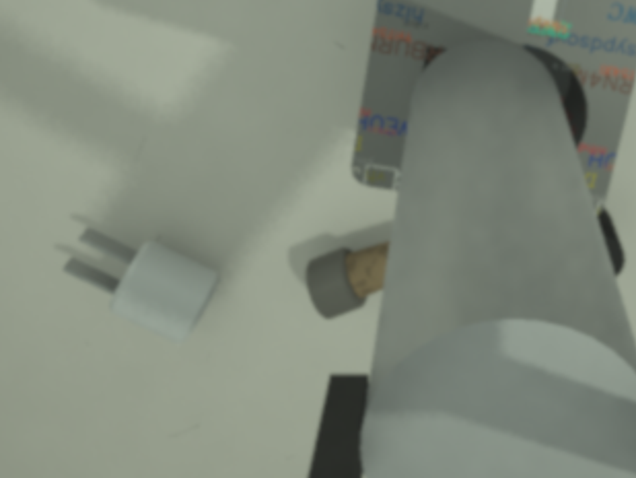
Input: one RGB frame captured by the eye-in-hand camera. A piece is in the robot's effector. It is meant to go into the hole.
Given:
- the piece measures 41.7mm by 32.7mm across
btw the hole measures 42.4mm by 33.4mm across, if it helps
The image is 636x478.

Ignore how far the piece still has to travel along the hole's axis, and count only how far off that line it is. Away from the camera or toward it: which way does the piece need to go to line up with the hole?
away
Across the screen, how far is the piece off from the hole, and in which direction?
7 mm to the left
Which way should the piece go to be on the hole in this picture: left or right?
right
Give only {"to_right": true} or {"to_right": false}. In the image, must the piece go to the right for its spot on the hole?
{"to_right": true}
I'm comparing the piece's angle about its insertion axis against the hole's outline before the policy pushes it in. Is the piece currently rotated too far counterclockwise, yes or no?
Yes.
